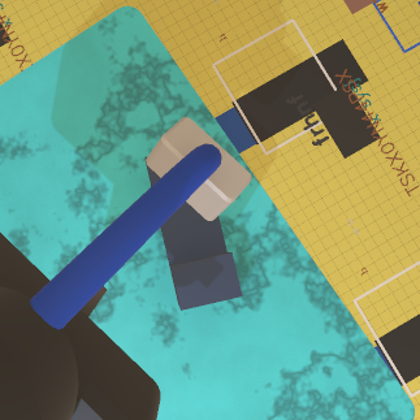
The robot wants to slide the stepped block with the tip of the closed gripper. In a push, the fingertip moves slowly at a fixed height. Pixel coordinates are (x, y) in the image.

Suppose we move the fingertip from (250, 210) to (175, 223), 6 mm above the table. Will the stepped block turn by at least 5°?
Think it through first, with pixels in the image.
In the image, it goes mostly left.
The center of mass is at (194, 241).
The push's line passes above the center of mass.
Pushing left, above the center of mass, turns it counterclockwise.
Answer: Yes
